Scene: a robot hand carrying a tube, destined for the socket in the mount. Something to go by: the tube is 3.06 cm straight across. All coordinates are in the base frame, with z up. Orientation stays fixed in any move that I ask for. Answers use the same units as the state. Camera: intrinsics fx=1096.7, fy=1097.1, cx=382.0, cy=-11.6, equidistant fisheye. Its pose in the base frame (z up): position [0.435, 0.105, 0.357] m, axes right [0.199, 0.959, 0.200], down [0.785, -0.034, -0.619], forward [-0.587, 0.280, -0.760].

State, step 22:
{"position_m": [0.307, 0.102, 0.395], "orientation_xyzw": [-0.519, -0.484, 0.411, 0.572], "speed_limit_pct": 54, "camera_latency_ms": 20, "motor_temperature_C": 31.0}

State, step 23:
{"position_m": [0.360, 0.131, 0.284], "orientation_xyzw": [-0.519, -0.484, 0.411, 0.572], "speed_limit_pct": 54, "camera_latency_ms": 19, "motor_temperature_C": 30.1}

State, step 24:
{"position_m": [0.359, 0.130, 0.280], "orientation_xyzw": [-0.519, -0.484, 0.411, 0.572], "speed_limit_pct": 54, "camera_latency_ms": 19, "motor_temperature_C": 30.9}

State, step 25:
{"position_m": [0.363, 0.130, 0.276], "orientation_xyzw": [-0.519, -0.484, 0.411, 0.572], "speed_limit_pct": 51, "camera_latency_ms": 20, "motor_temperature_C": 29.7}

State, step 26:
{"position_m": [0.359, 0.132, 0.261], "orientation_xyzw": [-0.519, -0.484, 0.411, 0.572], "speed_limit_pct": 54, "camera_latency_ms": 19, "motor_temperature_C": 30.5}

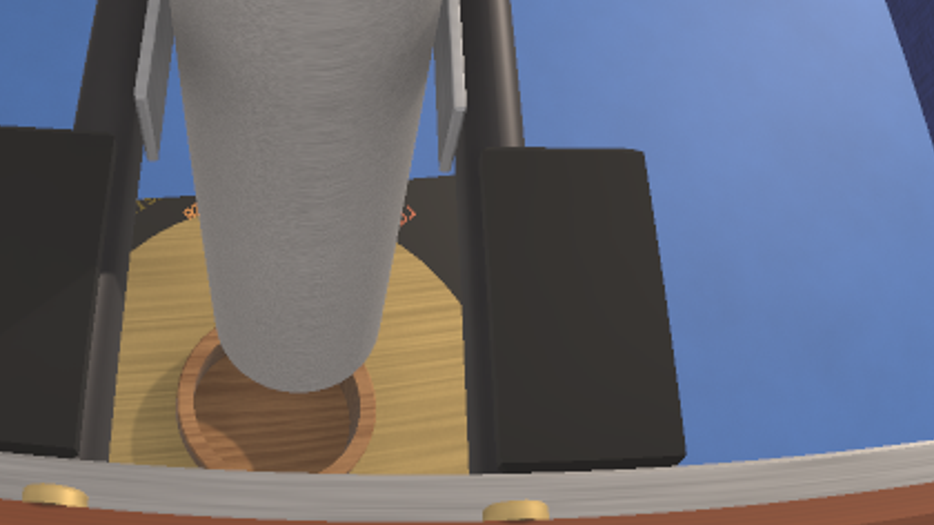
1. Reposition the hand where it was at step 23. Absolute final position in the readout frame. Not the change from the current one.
[0.360, 0.131, 0.284]
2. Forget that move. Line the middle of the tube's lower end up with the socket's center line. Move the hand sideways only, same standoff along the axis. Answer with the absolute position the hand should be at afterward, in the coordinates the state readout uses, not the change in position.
[0.366, 0.131, 0.261]
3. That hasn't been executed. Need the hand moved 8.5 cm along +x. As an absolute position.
[0.444, 0.132, 0.261]
